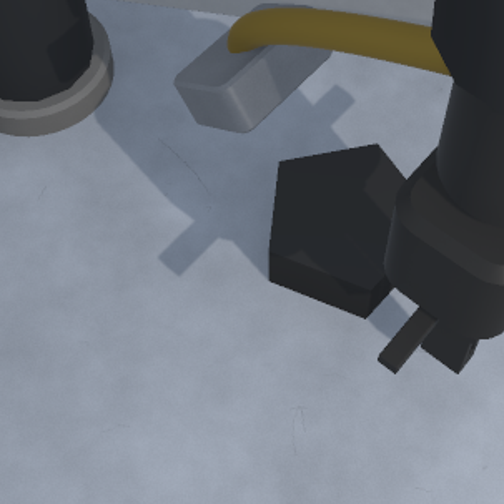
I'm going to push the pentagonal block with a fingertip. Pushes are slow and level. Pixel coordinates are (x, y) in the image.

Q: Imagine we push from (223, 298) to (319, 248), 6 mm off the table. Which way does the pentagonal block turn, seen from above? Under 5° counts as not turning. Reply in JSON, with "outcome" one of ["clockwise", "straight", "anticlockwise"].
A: {"outcome": "straight"}

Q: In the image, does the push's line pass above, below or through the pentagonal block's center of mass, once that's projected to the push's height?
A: Through it

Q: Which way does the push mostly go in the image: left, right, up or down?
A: right
